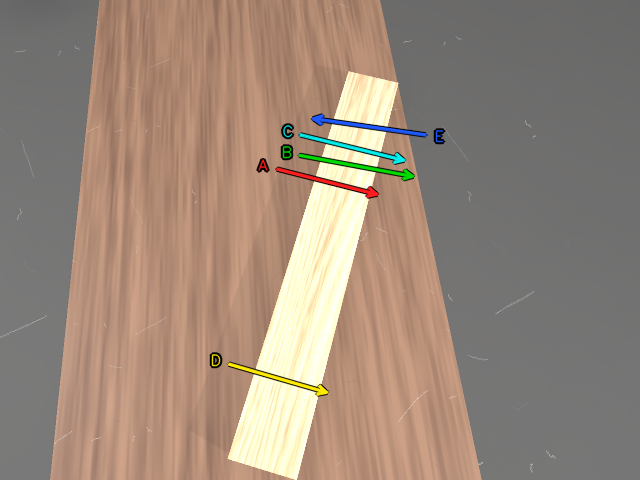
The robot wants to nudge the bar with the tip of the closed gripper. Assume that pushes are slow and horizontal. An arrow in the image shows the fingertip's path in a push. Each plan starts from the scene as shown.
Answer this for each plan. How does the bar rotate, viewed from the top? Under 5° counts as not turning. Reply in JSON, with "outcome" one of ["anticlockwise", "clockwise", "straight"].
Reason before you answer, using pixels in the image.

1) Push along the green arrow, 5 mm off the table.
Center of mass: (326, 242)
Path: (299, 155) to (412, 176)
Looking along the push, its line passes 62 mm left of the center of mass.
Pushing on the left turns it clockwise.
Answer: {"outcome": "clockwise"}

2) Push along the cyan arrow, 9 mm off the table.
Center of mass: (326, 242)
Path: (300, 135) to (403, 160)
Looking along the push, its line passes 74 mm left of the center of mass.
Pushing on the left turns it clockwise.
Answer: {"outcome": "clockwise"}

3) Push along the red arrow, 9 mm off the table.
Center of mass: (326, 242)
Path: (277, 169) to (376, 194)
Looking along the push, its line passes 43 mm left of the center of mass.
Pushing on the left turns it clockwise.
Answer: {"outcome": "clockwise"}
